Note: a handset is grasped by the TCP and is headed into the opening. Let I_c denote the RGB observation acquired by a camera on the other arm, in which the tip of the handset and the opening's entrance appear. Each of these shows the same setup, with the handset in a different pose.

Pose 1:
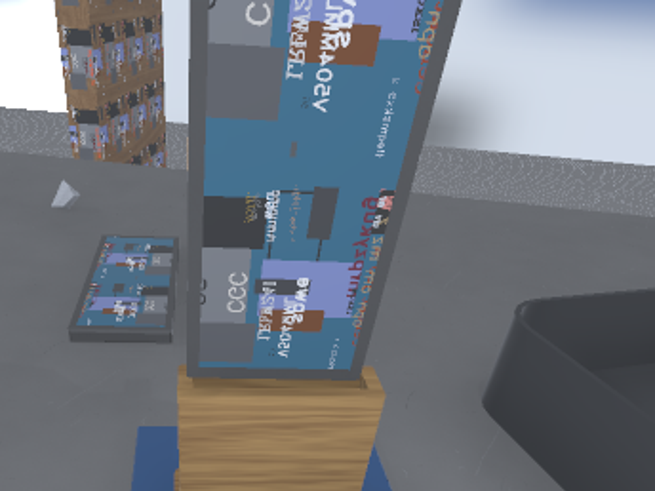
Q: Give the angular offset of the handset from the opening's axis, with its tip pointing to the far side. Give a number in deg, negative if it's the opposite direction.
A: +4

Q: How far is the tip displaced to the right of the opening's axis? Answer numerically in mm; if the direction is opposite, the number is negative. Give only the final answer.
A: -3

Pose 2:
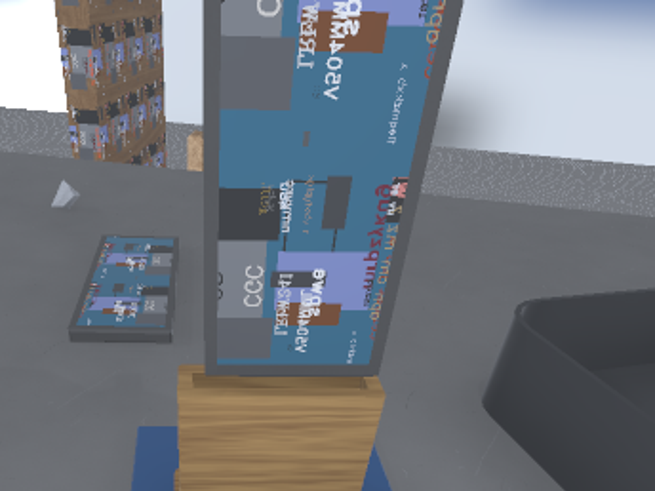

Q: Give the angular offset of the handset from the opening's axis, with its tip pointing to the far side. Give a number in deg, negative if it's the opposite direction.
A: +1

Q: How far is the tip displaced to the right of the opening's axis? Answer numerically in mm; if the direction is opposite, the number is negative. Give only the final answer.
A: +3

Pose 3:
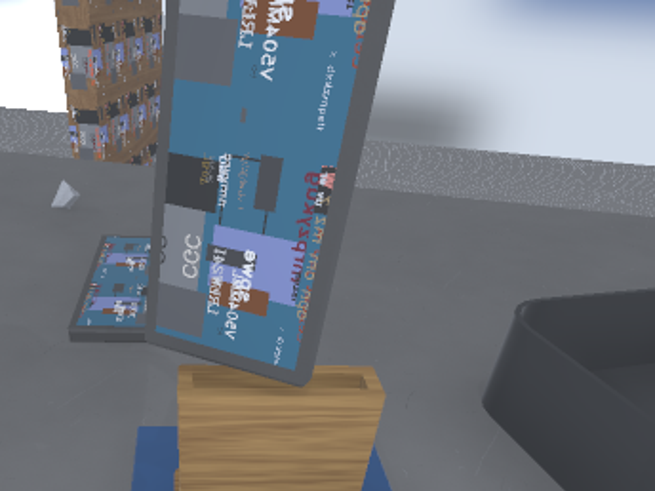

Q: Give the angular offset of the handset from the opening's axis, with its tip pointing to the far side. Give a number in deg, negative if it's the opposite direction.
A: -11

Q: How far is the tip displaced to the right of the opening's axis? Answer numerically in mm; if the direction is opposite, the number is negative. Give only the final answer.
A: -17

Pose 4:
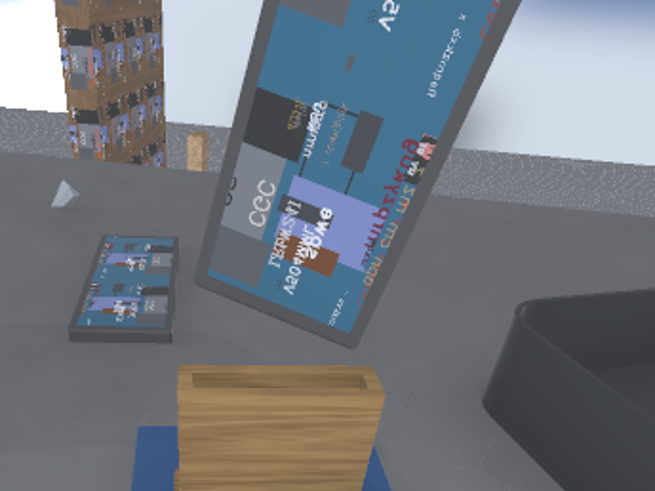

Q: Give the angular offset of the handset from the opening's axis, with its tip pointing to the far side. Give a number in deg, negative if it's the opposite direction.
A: -2

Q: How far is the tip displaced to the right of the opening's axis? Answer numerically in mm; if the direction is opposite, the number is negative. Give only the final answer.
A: -4

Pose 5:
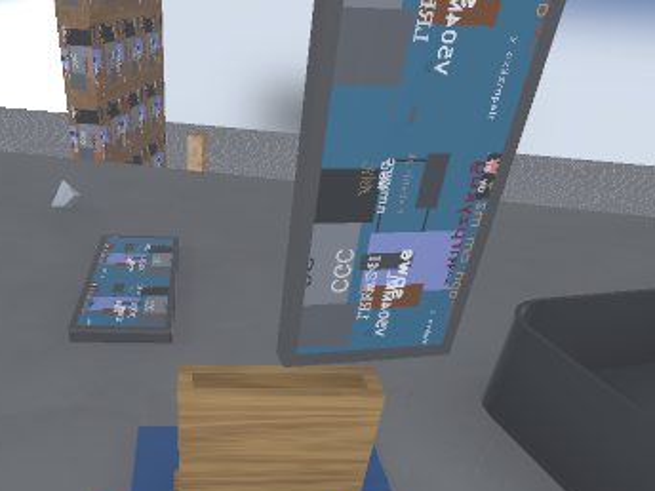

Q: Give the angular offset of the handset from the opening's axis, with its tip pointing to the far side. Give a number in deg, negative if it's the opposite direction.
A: 0

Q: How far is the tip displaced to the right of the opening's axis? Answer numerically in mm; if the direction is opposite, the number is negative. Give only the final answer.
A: +24
